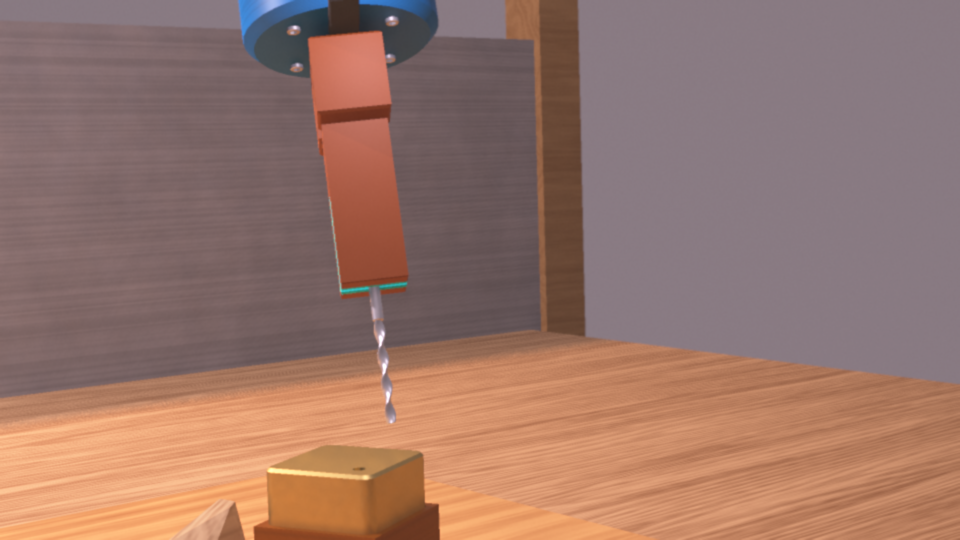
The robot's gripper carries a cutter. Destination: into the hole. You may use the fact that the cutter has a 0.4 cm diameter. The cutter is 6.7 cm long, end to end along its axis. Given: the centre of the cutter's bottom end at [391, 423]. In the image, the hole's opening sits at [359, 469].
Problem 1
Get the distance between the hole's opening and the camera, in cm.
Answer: 49.1 cm
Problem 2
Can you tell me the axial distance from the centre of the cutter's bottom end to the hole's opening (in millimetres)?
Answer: 15.9 mm
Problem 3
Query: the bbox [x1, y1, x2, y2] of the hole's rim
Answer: [352, 467, 366, 470]
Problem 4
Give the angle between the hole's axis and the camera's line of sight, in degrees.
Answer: 77°
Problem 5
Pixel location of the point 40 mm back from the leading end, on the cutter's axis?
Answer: [377, 312]
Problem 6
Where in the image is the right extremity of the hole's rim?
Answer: [366, 468]
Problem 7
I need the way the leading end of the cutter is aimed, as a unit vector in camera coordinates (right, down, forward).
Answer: [0.14, 0.96, -0.24]
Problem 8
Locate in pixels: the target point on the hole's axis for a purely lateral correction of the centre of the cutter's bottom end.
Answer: [357, 424]
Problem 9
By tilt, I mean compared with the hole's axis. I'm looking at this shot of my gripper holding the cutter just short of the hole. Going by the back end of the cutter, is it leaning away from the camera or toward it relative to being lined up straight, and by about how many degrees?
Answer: Away from the camera, 19°
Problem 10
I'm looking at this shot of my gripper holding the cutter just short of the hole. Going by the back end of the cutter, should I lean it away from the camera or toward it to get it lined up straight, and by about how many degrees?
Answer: Toward the camera, 19°
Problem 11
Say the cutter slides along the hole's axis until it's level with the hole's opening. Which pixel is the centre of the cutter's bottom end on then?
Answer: [393, 468]
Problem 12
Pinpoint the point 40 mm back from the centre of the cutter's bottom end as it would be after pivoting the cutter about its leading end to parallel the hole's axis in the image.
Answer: [387, 309]
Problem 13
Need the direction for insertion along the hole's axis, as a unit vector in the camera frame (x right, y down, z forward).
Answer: [0.03, 1.00, 0.08]
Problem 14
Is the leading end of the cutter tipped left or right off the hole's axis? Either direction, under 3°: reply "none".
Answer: right
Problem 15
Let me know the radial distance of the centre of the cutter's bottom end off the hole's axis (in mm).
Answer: 11.7 mm
